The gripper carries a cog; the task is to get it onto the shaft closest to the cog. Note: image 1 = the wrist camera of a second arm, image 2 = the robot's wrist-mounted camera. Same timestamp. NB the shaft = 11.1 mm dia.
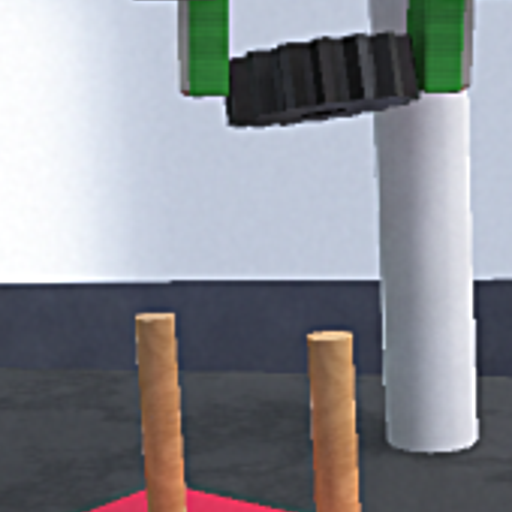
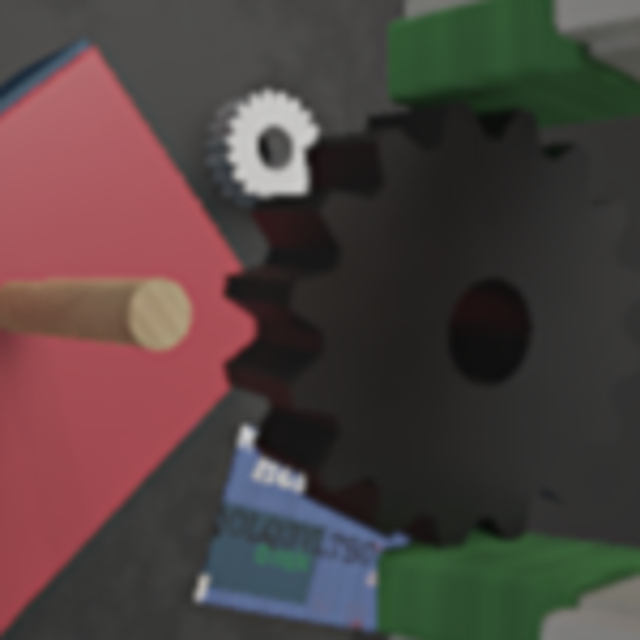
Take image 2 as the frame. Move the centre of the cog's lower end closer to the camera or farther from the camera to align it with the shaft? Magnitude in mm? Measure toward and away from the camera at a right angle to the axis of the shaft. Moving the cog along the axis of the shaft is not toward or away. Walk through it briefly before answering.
Image 2: leading end at [408, 319], shaft at [160, 314]
Image 1: leading end at [323, 112], shaft at [329, 335]
Let g be the gap along the axis, d the offset away from image 2's camera, and s the offset downward in image 2
s ≈ -0.9 mm
In image 2 it looks 28.2 mm out along the axis: 0.49 g + 0.87 d + 0.01 s = 28.2
In image 1 it looks 54.4 mm out along the axis: 0.98 g - 0.2 d - 0.04 s = 54.4
Solving: g = 55.7 mm, d = 1.1 mm
Answer: 1.1 mm closer

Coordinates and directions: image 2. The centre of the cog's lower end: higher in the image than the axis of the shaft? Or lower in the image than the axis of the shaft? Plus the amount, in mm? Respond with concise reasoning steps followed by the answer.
Leading end at [408, 319], shaft at [160, 314]
Gap along the axis ≈ 55.7 mm
Pushed straight on, it lands at [165, 308]
Its miss has a component of 6.0 px up in the image
Scale that way ≈ 6.32 px/mm
Offset = 6.0 / 6.32 = 0.9 mm
Answer: 0.9 mm higher

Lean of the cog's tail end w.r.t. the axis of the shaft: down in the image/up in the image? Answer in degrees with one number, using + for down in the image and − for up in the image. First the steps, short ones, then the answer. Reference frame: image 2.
Leading end at [408, 319]
10 mm back along its center line: [461, 327]
If it were straight, that would be at [472, 322]
The difference has a component of 6.0 px down in the image
At about 9.35 px/mm, that's 6.0 / 9.35 = 0.6 mm
Its tail end leans asin(0.6 / 10) = 3° that way, so its leading end points up in the image
Answer: +3

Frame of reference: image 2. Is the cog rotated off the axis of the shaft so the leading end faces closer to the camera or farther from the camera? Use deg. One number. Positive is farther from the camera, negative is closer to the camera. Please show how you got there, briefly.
If it were straight, the cog would be seen about 43° from end-on
It's seen about 35° from end-on
Its tail end leans 43 - 35 = 8° closer to the camera, so its leading end points farther from the camera
Answer: +8
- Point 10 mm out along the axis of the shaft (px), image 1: [327, 296]
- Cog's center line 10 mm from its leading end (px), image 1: [318, 72]
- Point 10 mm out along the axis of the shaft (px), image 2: [192, 316]
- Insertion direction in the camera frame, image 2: [-0.64, -0.05, 0.77]
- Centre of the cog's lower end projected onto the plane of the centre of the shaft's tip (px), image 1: [334, 336]

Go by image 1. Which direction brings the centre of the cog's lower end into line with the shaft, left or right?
Left

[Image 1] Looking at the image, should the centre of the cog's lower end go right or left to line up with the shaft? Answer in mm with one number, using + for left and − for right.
+1.1
